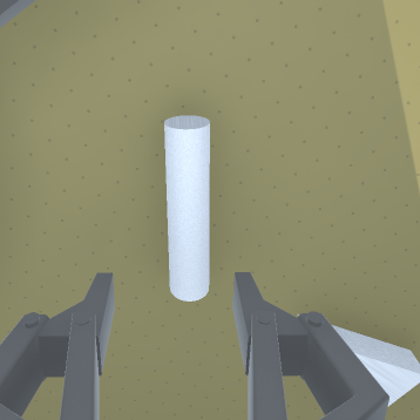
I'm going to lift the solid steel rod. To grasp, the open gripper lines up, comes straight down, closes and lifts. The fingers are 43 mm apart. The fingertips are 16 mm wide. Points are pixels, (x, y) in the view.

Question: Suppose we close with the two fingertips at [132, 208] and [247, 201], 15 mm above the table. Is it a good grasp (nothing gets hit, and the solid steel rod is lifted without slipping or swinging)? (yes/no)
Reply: no
